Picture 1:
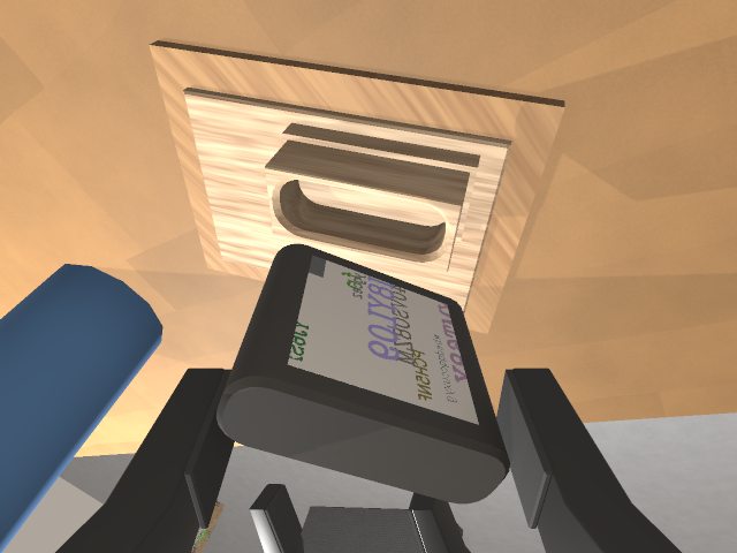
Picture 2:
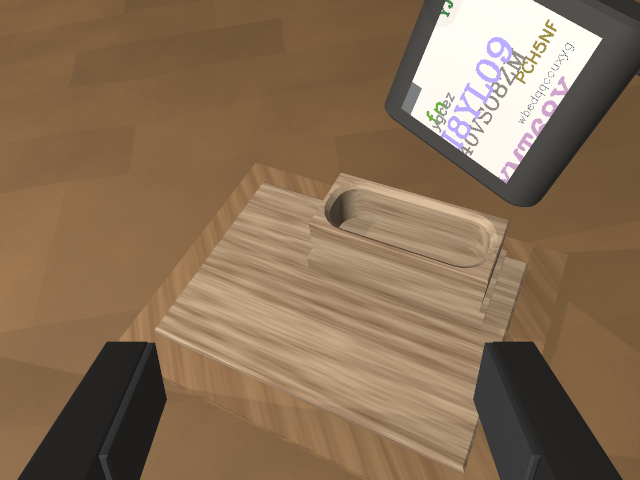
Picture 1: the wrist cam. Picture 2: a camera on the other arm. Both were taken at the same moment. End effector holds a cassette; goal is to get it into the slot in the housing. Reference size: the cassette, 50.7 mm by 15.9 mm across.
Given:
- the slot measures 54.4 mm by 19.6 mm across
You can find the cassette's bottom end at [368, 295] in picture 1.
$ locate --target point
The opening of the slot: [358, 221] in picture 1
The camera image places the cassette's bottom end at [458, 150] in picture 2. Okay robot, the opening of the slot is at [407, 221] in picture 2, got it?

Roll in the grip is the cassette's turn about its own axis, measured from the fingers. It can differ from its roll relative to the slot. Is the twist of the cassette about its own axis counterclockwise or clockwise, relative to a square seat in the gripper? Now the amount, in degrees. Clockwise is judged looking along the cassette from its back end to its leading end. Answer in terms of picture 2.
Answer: Clockwise, 23 degrees
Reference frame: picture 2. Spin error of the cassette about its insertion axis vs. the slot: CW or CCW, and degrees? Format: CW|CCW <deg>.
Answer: CW 19
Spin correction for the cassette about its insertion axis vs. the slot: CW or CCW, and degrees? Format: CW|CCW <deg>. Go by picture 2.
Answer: CCW 19
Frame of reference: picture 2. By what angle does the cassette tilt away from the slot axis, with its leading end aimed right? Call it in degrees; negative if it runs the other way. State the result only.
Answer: -18
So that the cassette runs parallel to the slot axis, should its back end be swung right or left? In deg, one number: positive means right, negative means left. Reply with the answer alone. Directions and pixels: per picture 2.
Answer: -18
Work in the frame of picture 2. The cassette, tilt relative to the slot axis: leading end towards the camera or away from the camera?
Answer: Towards
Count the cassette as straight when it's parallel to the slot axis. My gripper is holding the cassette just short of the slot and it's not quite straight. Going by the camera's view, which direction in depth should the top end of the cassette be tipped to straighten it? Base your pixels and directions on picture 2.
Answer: Toward the camera
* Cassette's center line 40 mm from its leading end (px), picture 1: [368, 414]
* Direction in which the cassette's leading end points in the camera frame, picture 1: [0.00, -0.50, 0.87]
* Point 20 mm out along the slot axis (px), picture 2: [409, 179]
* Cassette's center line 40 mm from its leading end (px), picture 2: [536, 7]
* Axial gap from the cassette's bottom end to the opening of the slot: 33.2 mm
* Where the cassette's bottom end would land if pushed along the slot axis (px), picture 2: [446, 225]
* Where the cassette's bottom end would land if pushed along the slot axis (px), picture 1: [397, 221]
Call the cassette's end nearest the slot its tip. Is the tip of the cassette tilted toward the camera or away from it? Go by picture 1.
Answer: away
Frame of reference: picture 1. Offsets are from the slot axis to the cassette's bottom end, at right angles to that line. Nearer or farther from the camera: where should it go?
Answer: farther
